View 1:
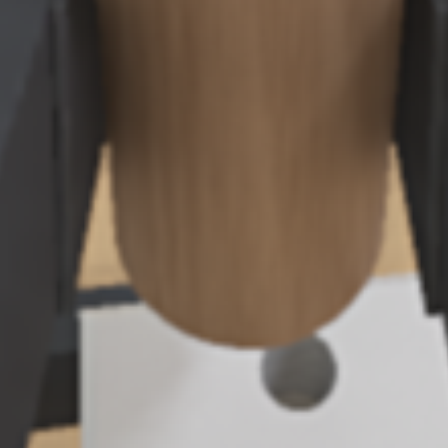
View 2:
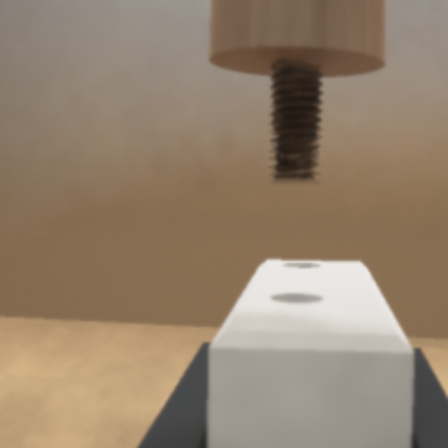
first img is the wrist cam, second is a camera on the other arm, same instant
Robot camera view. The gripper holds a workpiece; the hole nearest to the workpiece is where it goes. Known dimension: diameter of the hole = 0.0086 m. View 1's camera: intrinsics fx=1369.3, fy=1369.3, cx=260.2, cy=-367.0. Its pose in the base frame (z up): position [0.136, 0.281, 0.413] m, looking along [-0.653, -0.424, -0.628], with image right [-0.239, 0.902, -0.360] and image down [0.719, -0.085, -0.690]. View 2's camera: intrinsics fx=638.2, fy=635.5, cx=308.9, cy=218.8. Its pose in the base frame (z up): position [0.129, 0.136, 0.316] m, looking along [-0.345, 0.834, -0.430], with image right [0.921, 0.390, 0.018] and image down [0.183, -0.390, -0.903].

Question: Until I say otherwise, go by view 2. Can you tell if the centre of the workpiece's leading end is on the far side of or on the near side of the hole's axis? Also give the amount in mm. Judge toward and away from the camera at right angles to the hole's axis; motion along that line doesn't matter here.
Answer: 5 mm to the near side
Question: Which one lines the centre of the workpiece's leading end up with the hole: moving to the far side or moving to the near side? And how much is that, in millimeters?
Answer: 5 mm to the far side
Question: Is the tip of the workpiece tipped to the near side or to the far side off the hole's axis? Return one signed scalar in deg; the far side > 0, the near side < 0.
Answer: 0
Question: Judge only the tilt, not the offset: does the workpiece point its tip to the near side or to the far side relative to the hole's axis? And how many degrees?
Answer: 0 deg
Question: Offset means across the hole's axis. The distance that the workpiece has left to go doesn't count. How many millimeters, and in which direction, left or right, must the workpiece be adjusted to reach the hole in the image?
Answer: 1 mm, right
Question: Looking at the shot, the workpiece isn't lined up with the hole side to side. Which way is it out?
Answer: Left
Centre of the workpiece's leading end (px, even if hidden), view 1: (248, 294)
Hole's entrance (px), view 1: (298, 369)
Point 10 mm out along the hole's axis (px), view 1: (301, 329)
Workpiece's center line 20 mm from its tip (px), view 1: (249, 193)
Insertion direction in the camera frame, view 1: [-0.01, 0.77, 0.64]
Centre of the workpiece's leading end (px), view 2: (294, 183)
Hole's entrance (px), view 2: (296, 298)
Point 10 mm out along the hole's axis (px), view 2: (298, 234)
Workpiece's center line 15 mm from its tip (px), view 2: (296, 80)
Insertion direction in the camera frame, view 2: [-0.02, 1.00, 0.07]
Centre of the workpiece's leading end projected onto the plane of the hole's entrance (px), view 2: (292, 304)
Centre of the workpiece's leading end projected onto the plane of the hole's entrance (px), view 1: (248, 370)
